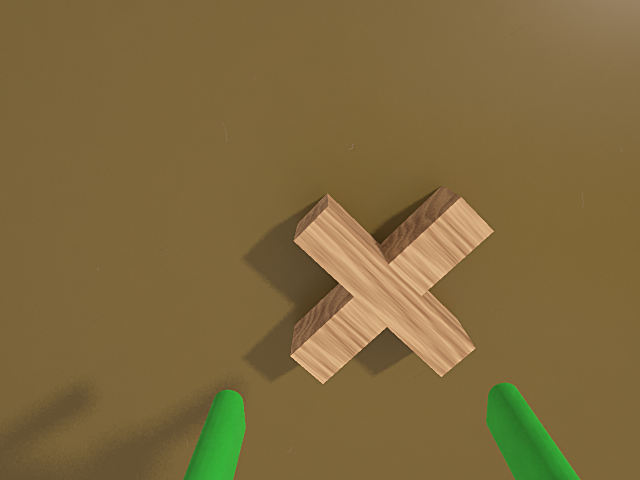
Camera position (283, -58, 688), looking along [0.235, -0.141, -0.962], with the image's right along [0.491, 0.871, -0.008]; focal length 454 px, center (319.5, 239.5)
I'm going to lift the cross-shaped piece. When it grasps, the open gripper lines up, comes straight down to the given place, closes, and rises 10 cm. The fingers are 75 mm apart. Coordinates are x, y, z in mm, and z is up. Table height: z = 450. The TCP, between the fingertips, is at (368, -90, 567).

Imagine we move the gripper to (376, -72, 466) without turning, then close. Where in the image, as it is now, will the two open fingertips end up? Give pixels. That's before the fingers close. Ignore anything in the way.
(314, 287) and (457, 283)

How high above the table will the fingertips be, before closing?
16 mm

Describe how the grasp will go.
It's held firmly, and lifts cleanly.

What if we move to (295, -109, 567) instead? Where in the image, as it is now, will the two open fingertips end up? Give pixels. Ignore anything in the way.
(48, 247) and (316, 239)

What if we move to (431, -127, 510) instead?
(269, 468) and (427, 464)

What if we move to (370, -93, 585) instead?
(230, 465) and (503, 459)

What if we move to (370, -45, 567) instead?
(377, 355) and (631, 348)

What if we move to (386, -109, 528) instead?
(244, 405) and (428, 401)

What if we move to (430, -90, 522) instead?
(336, 453) and (508, 449)

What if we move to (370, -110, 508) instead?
(232, 351) and (400, 346)
